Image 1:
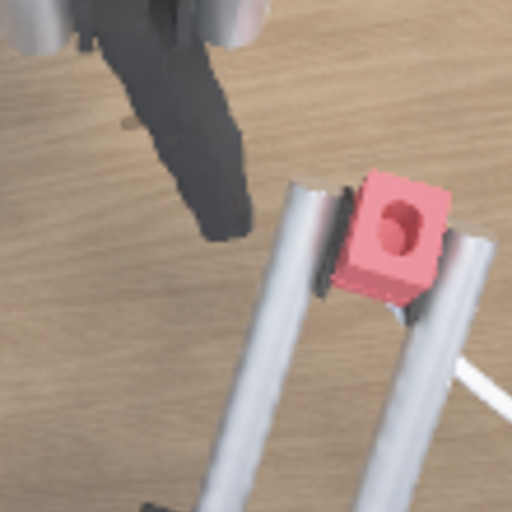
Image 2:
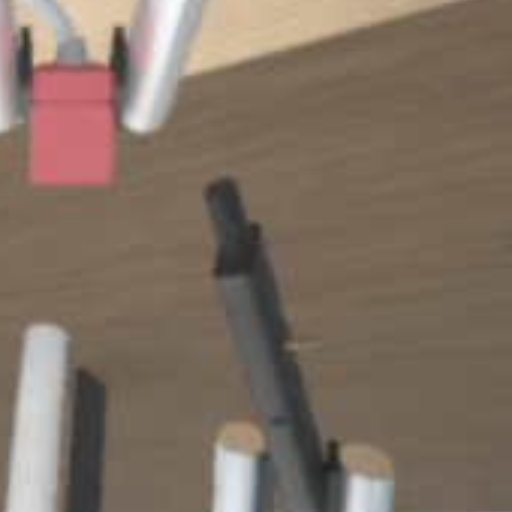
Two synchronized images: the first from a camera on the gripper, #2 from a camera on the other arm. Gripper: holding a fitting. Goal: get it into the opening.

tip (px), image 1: (238, 216)
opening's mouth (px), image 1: (400, 227)
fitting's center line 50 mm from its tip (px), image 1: (175, 85)
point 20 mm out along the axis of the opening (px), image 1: (424, 200)
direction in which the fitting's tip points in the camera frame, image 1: [0.31, 0.52, 0.80]
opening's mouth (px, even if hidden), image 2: (71, 172)
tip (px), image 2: (219, 187)
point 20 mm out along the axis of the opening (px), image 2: (70, 258)
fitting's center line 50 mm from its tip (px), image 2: (276, 380)
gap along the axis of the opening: 1.6 mm
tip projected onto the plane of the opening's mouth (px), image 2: (220, 179)
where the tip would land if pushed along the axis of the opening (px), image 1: (237, 218)
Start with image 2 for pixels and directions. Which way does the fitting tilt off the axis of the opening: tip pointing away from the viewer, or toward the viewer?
toward
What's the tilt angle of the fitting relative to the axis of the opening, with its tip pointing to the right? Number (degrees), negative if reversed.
-18
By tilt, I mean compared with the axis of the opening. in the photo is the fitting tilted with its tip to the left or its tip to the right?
left
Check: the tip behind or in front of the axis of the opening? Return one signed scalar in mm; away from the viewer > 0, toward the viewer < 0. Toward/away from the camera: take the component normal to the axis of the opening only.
-3.9
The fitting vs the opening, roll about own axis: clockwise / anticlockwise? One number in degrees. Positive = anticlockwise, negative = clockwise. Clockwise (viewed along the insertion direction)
20
